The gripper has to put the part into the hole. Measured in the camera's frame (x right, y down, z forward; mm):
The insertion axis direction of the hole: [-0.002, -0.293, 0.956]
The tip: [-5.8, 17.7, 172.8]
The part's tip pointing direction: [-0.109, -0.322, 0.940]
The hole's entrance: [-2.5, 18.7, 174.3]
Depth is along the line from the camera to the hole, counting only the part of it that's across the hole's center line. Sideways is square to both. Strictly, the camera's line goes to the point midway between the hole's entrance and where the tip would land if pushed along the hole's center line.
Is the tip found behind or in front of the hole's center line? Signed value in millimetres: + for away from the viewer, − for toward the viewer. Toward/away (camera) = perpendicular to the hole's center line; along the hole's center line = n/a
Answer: -1.2
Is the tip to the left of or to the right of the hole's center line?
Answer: Left
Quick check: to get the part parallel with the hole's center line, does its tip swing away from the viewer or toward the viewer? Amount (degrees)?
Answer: Away, 1.6°
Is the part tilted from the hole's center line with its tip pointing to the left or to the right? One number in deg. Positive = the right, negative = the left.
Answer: -6.2
